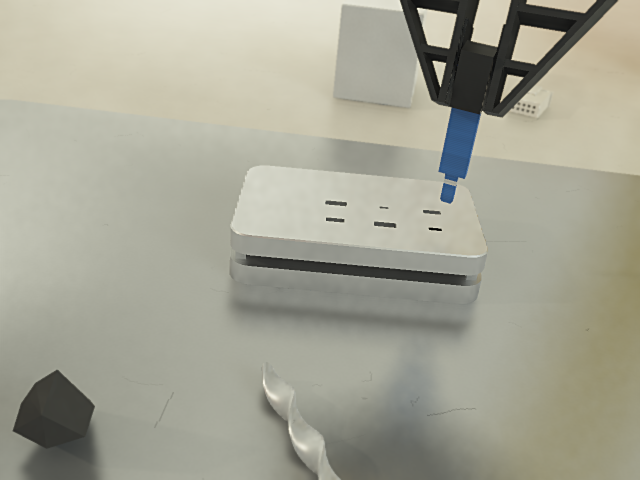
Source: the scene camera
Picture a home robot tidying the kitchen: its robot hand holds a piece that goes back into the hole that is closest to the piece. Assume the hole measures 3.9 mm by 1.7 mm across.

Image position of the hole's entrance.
[435, 229]
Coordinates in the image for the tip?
[446, 201]
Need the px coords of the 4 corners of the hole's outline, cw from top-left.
[428, 227], [441, 228], [442, 231], [428, 230]
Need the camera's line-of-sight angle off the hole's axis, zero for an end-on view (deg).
62.7
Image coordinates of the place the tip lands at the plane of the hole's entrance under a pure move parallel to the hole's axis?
[440, 229]
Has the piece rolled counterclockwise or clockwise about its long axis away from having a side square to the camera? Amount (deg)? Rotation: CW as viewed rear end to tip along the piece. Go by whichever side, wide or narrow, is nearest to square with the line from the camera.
Can't tell exactly from this view: somewhere between 30.0° clockwise and 7.0° counterclockwise. A closer look or another angle would help.
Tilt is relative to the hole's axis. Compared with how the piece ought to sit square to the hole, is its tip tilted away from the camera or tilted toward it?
Away from the camera
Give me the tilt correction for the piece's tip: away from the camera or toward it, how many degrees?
Toward the camera, 9.5°
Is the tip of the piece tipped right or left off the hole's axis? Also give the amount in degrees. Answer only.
1.4° left
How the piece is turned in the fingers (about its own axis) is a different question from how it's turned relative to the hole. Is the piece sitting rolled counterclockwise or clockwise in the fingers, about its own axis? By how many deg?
Hard to tell from this view: probably between 15.0° clockwise and 21.0° counterclockwise. I'd look again from closer, or from another side.
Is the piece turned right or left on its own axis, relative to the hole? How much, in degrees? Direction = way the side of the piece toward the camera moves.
Unclear from this view: probably between 26.0° left and 10.0° right. I'd look again from closer, or from another side.
